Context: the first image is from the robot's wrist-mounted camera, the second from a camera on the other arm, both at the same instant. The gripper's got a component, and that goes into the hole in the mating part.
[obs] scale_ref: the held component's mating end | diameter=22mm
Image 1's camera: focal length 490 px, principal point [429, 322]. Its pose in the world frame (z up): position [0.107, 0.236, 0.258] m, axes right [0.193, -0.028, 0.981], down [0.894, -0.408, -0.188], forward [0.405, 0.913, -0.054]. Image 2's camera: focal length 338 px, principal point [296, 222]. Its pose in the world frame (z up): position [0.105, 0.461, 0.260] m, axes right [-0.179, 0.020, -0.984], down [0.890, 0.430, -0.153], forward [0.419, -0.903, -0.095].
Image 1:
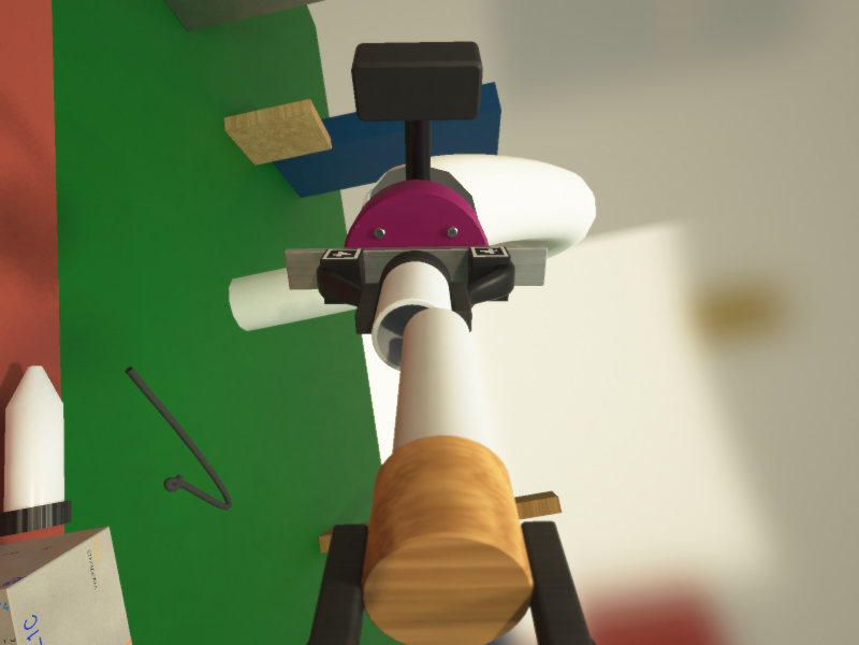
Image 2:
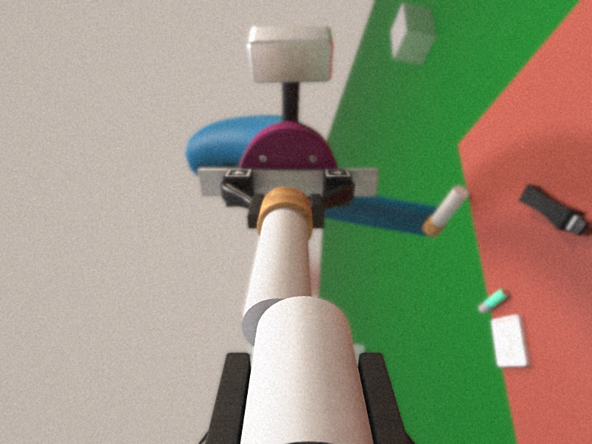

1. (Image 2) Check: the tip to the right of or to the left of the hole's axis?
Left
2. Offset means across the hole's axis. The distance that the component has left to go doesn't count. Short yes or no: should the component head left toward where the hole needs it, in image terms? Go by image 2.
No
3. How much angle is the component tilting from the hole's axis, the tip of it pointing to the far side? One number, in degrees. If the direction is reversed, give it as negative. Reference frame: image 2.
-1
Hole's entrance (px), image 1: [413, 337]
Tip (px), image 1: [436, 338]
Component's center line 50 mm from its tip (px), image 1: [440, 432]
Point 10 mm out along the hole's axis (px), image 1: [412, 351]
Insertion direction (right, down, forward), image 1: [-0.01, -0.41, 0.91]
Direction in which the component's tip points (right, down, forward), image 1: [-0.01, -0.42, 0.91]
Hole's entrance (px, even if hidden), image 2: [303, 332]
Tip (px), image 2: [277, 327]
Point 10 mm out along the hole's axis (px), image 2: [302, 310]
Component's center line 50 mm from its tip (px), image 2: [283, 247]
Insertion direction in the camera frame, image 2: [0.00, 0.43, -0.90]
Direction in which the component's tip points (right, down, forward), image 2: [0.00, 0.42, -0.91]
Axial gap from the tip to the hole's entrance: 1.6 mm
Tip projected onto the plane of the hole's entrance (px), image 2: [277, 331]
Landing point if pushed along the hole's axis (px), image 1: [436, 336]
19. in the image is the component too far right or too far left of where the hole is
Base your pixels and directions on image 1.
too far right
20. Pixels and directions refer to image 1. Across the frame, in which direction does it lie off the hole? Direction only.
right
